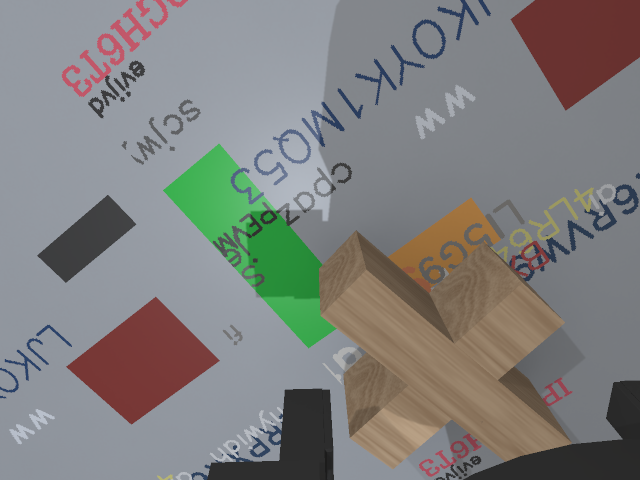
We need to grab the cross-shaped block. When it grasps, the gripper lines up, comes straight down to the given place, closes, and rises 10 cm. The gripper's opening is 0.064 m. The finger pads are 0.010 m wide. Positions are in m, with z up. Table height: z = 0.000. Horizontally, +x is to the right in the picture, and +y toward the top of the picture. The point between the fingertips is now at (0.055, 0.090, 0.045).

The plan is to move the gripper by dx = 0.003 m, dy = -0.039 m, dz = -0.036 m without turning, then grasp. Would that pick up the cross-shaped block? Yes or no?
No

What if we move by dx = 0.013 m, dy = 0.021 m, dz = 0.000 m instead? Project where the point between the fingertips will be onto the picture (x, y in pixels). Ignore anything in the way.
(537, 319)

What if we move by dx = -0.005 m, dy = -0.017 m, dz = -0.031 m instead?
(418, 383)

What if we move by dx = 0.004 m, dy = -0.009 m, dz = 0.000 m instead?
(482, 433)

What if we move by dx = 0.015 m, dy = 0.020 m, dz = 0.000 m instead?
(548, 326)

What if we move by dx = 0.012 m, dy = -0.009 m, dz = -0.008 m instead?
(503, 412)
